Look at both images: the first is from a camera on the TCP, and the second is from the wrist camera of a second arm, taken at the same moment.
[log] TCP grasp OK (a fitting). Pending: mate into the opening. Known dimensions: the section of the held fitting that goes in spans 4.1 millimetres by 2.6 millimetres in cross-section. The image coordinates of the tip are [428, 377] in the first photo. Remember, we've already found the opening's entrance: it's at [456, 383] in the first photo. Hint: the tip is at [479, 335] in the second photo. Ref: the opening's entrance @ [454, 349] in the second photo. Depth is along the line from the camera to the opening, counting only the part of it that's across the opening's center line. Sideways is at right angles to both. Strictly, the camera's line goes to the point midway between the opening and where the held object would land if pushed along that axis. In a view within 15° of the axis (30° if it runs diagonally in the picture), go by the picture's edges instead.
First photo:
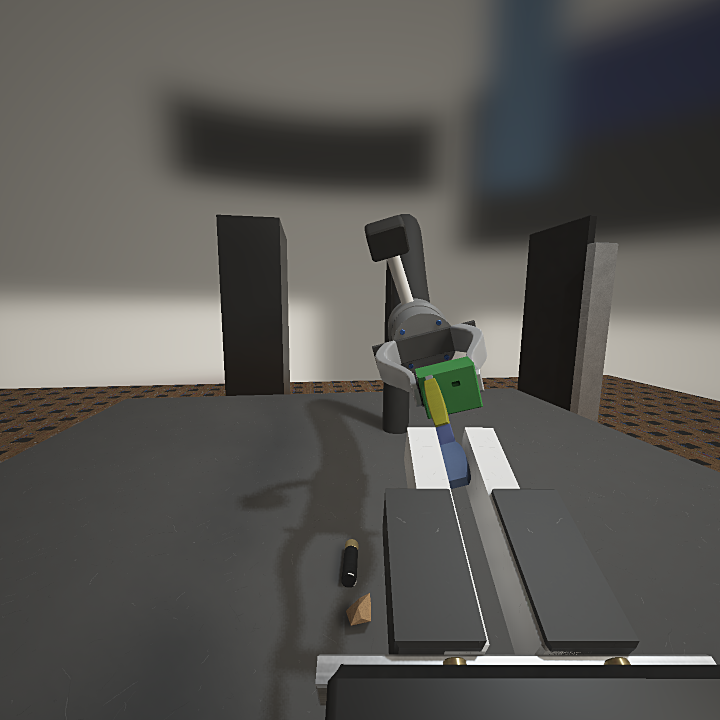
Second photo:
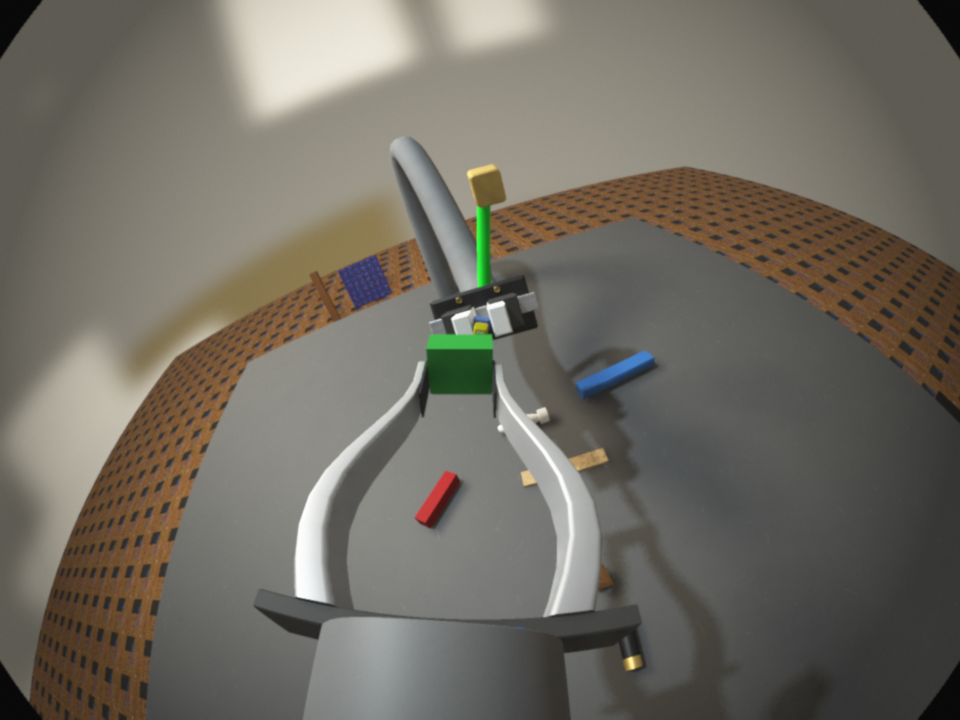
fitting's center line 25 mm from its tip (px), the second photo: [481, 329]
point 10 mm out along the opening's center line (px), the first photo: [459, 390]

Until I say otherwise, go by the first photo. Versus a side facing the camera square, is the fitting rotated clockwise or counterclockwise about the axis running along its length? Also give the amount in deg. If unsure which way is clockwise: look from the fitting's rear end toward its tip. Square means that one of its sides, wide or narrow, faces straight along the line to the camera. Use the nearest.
Unclear from this view: somewhere between 19° clockwise and 14° counterclockwise. A closer look or another angle would help.

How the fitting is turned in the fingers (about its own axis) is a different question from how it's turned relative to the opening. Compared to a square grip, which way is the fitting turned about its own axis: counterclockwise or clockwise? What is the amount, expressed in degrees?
Hard to tell from this view: probably between 1° counterclockwise and 34° counterclockwise. A closer look or another angle would help.
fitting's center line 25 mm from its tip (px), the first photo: [437, 407]
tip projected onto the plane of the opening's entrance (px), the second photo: [479, 336]

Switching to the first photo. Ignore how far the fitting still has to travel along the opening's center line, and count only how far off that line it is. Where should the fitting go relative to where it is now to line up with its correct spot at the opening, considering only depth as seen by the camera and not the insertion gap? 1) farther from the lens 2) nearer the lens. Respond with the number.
1
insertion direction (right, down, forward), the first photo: [0.06, -0.25, 0.97]

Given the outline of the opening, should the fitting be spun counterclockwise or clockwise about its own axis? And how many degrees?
Unclear from this view: somewhere between 25° clockwise and 8° counterclockwise. A closer look or another angle would help.
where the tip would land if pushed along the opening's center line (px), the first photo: [428, 377]

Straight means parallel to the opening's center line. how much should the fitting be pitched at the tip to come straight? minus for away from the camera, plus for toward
-18°

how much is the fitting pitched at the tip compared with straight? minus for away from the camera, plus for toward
+18°
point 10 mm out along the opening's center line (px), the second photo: [455, 340]
